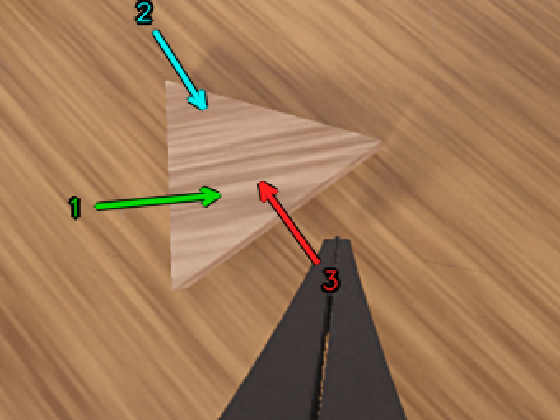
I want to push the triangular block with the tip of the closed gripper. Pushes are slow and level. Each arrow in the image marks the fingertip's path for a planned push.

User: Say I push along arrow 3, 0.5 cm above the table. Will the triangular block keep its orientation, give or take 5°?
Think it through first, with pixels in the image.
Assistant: The push goes from (316, 261) to (261, 184).
In the image, it goes mostly up.
The center of mass is at (245, 168).
The push's line passes through the center of mass.
Pushing up, through the center of mass, slides it with almost no turn.
Answer: Yes
